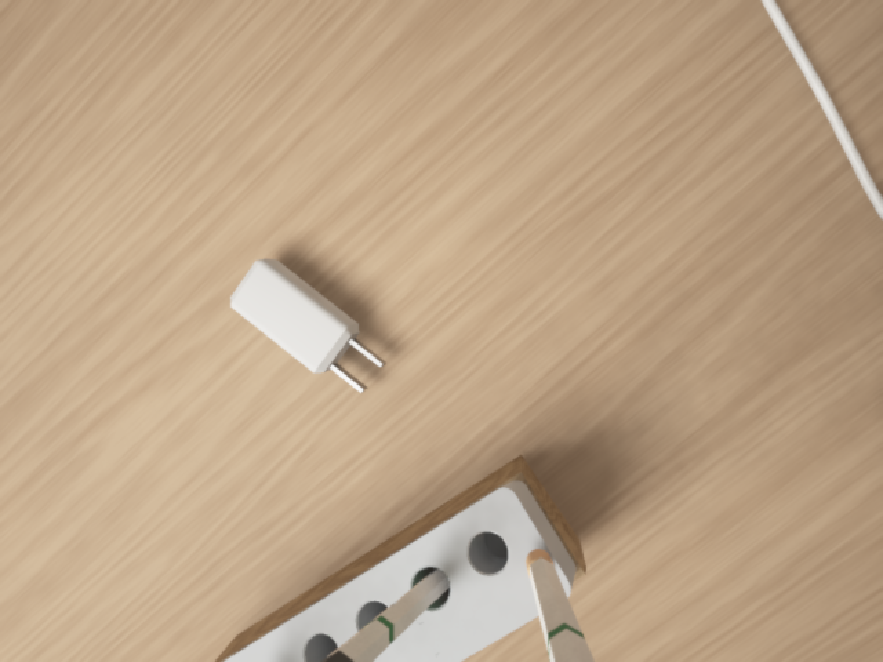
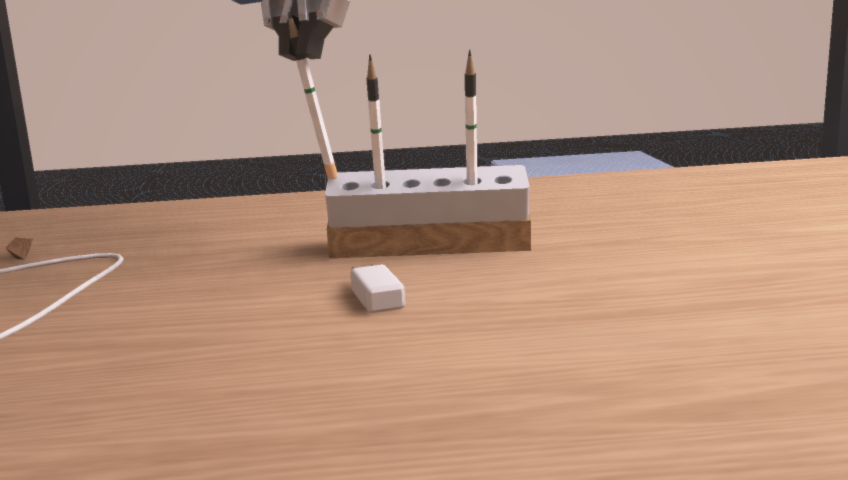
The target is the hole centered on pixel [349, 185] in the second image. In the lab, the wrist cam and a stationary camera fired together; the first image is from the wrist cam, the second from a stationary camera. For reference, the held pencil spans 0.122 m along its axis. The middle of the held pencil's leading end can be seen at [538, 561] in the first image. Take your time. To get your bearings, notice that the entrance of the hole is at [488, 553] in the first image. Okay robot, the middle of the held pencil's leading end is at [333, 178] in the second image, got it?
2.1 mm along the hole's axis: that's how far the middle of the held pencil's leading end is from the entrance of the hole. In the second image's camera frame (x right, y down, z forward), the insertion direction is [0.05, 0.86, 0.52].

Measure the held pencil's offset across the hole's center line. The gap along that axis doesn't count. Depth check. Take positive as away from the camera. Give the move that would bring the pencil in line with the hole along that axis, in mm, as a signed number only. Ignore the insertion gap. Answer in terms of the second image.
-11

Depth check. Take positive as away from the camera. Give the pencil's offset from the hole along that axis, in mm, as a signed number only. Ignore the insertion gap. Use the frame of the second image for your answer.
+11

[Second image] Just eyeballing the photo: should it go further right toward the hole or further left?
It should go further right.

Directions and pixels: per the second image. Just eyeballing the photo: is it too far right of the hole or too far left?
It's too far left.

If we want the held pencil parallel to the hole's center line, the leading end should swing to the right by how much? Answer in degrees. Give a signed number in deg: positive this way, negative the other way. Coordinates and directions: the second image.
-8

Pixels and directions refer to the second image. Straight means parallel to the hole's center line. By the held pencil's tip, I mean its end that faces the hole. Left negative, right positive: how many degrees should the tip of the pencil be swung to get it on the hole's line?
-8°

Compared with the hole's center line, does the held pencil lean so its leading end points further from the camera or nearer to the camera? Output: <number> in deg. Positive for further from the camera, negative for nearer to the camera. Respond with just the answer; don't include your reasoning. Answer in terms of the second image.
-8
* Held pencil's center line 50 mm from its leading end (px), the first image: [556, 616]
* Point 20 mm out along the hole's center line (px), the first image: [473, 567]
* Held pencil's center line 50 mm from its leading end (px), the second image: [315, 113]
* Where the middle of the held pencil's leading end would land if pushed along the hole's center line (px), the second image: [333, 180]
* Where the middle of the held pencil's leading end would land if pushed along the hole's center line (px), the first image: [539, 559]
